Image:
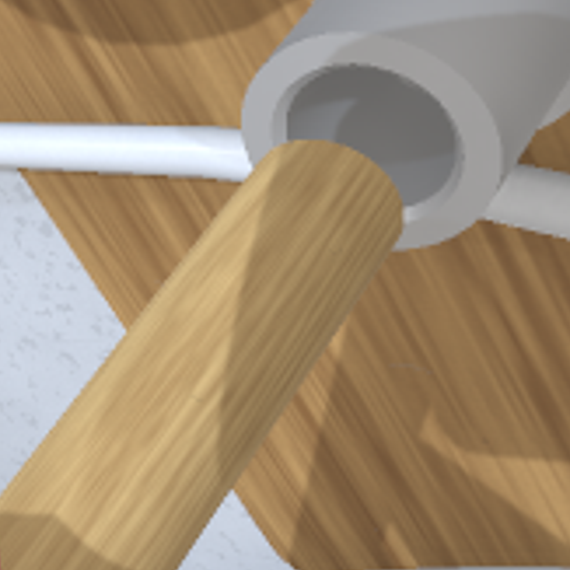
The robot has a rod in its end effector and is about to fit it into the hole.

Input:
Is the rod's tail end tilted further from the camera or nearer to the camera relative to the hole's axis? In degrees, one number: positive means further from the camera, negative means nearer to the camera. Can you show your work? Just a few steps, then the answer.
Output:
If it were straight, the rod would be seen about 45° from end-on
It's seen about 45° from end-on
Its tail end leans 45 - 45 = 0°
Answer: 0
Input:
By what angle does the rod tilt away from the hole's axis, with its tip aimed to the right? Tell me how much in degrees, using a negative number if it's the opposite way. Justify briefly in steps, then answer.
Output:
Tip at [329, 197]
30 mm back along its center line: [150, 446]
If it were straight, that would be at [149, 446]
The difference has a component of 0.3 px to the right
At about 13.84 px/mm, that's 0.3 / 13.84 = 0.0 mm
Its tail end leans asin(0.0 / 30) = 0° that way
Answer: 0
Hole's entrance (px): [362, 147]
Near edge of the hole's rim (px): [405, 88]
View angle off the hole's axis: 42°
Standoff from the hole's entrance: 7.8 mm
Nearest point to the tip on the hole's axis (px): [323, 202]
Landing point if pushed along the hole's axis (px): [369, 142]
